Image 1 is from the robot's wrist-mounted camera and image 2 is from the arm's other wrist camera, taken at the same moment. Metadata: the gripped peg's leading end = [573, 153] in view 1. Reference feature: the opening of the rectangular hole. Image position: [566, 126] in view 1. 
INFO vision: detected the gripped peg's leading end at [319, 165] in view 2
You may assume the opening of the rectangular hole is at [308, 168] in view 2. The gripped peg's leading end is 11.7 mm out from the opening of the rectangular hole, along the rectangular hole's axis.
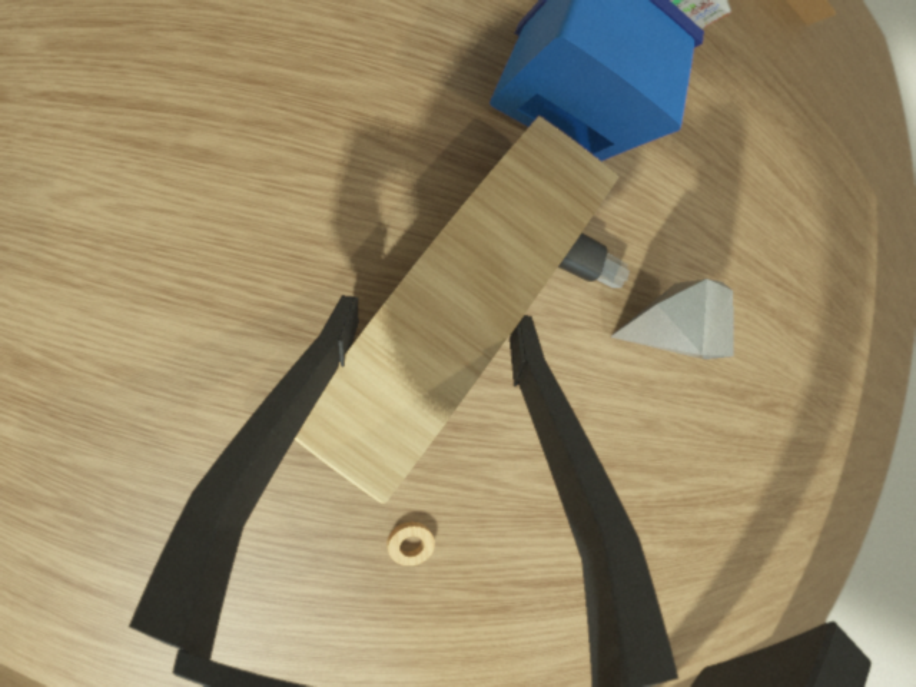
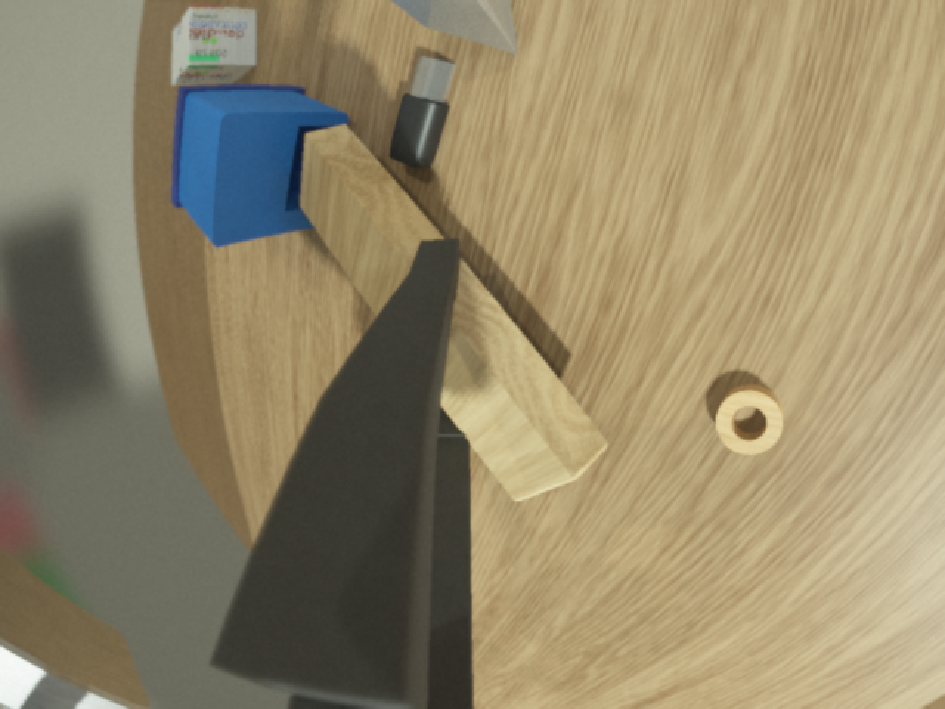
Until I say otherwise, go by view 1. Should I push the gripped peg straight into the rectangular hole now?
Not yet. Swing the gripped peg's back end 15 deg right and 7 deg away from the camera, pivoting on its tip. Turn it 16 deg clockwise, as seen from its back end. Shift the gripped peg 6 mm left. Then push it straight in.
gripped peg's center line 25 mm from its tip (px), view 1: [541, 195]
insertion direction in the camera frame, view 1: [0.35, -0.94, 0.02]
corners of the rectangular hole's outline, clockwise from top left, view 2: [298, 125], [333, 125], [317, 207], [284, 211]
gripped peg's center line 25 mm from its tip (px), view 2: [349, 204]
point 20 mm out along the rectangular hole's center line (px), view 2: [333, 185]
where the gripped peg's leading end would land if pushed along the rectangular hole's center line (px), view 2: [305, 156]
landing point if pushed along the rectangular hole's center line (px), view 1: [581, 131]
